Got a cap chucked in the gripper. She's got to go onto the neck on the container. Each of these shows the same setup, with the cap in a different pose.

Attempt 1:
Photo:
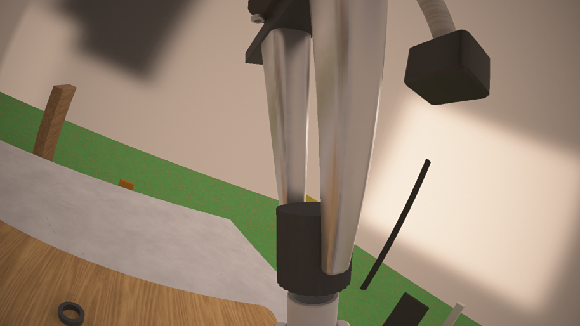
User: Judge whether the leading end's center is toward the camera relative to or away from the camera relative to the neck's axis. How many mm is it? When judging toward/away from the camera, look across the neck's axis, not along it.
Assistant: 0.0 mm

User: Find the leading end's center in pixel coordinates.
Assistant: [313, 279]

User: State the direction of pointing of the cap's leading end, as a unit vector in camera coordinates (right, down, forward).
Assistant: [0.00, 1.00, 0.03]

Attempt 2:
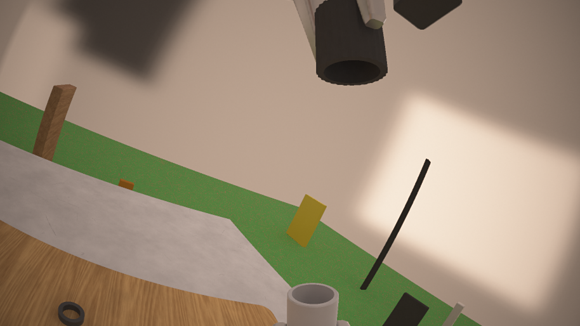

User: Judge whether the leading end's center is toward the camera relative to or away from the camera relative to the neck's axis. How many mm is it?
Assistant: 5.6 mm away

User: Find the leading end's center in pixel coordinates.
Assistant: [352, 72]

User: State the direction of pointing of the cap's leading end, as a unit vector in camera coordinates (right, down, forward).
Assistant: [-0.02, 1.00, -0.07]

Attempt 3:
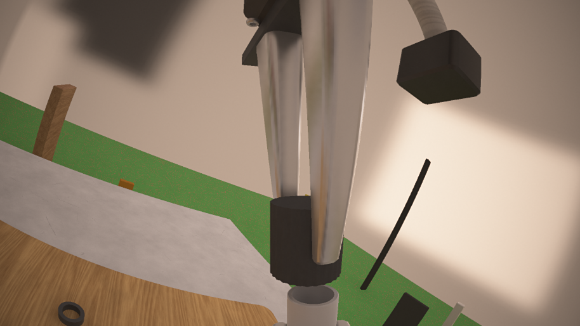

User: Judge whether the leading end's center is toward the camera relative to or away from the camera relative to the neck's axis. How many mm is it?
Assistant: 3.9 mm away

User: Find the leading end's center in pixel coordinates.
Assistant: [305, 270]

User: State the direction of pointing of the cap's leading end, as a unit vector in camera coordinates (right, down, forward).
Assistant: [-0.01, 1.00, 0.06]

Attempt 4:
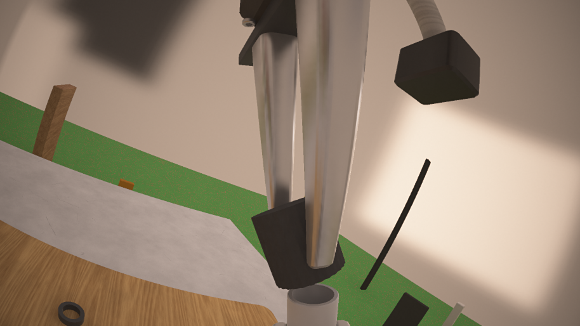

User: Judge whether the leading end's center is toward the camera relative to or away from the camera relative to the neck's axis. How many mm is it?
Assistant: 1.7 mm away

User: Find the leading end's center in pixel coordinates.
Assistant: [310, 272]

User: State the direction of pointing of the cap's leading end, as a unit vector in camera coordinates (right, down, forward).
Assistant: [0.33, 0.94, -0.08]

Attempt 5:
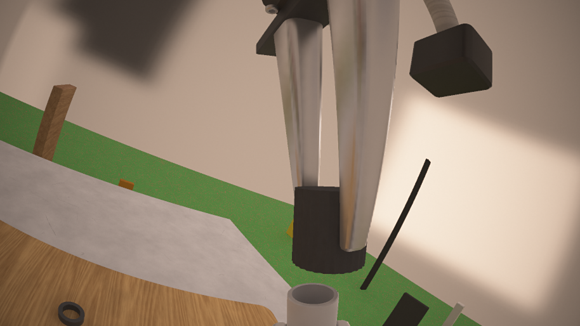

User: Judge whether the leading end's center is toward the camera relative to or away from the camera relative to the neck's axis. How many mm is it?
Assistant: 2.2 mm away

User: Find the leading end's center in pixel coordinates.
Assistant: [328, 261]

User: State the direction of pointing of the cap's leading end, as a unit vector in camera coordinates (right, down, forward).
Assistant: [-0.04, 1.00, -0.01]
